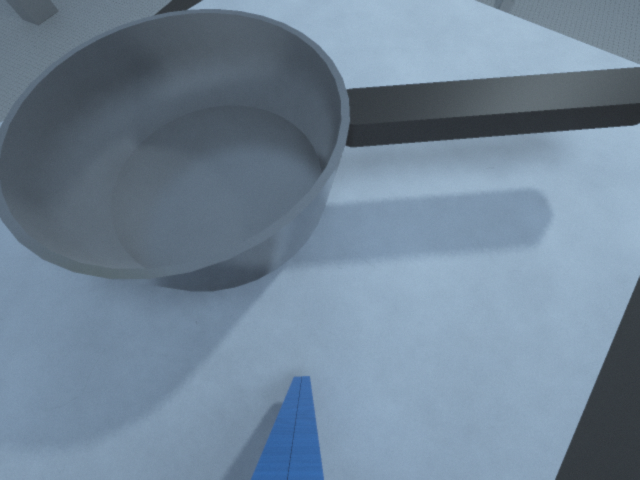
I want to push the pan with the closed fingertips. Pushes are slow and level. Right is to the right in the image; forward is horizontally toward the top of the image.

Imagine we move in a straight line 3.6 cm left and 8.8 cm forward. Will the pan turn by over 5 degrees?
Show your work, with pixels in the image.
The push goes from [302, 384] to [241, 204].
In the image, it goes mostly up.
The center of mass is at [226, 162]. Projected to the push's height, it's at [233, 175].
The push's line passes through the center of mass.
Pushing up, through the center of mass, slides it with almost no turn.
Answer: No.

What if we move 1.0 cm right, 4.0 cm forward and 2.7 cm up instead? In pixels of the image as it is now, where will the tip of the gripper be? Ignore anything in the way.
[326, 275]

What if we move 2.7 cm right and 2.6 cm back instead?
[370, 460]
